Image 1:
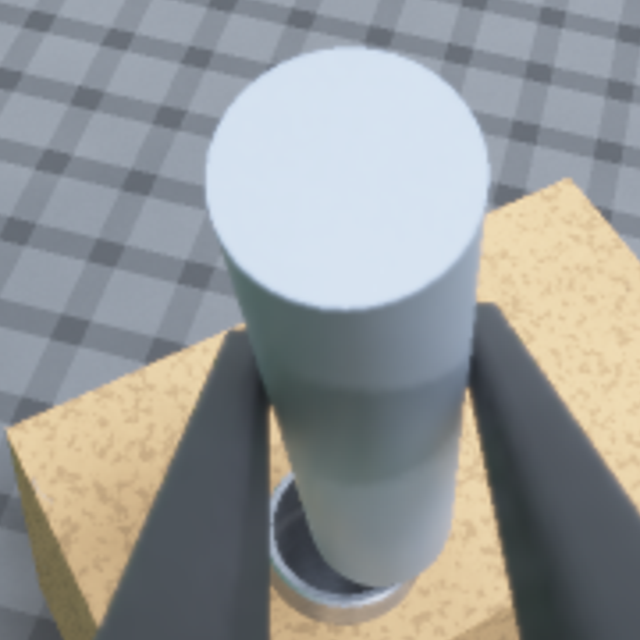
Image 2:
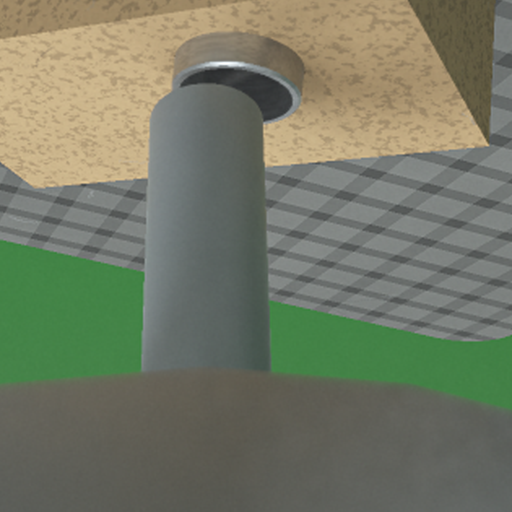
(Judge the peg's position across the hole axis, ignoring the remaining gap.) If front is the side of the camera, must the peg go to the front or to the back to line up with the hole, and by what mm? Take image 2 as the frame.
To the back, 1.0 mm.
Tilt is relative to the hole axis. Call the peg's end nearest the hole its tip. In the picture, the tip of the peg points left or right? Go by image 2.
left
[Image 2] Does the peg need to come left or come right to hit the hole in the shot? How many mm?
Right, 3.8 mm
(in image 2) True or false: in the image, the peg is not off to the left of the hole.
False
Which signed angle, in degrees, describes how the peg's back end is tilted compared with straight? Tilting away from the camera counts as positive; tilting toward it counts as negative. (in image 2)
-15°
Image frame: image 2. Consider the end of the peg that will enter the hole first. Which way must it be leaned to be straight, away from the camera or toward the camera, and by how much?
Toward the camera, 15°
